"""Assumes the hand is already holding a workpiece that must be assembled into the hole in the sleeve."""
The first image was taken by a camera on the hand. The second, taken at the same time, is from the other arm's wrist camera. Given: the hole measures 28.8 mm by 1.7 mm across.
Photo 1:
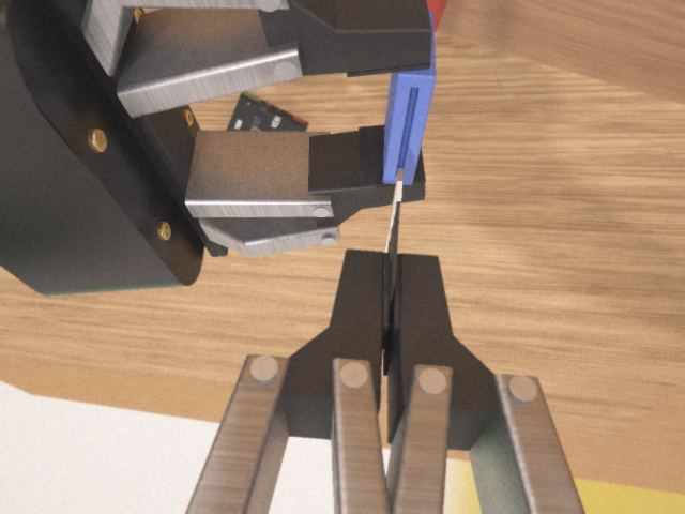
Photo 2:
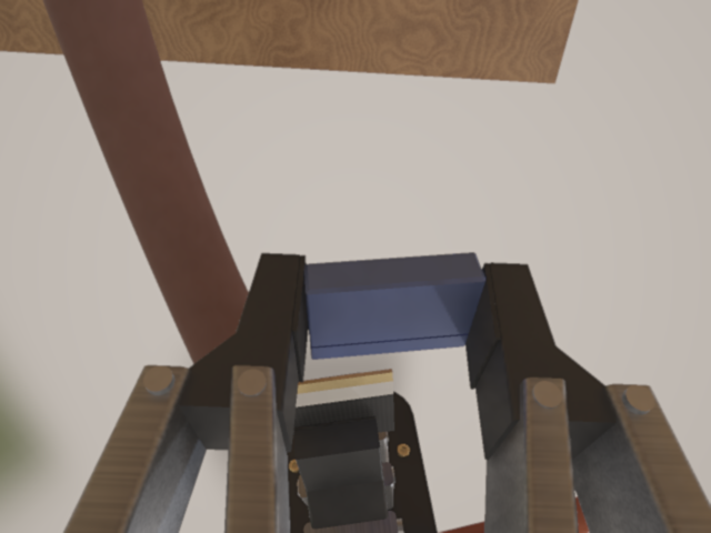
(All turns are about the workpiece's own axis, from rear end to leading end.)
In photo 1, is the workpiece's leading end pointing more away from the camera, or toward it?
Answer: away
